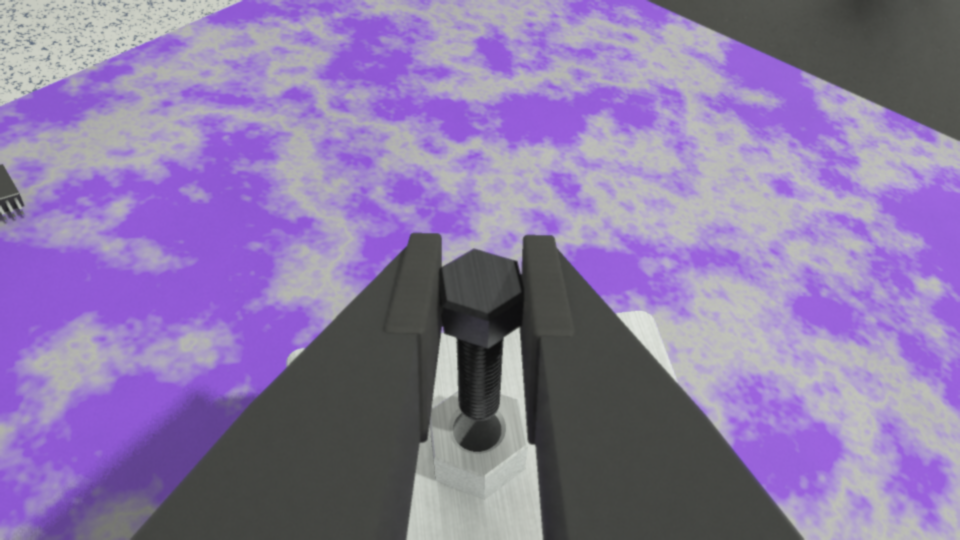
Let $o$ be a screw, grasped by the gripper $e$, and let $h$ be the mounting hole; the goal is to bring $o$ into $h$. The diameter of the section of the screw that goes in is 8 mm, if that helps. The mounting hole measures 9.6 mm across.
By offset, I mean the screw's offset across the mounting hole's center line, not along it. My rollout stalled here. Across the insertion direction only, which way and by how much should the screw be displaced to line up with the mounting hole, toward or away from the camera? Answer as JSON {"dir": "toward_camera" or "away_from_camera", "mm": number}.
{"dir": "toward_camera", "mm": 0.8}
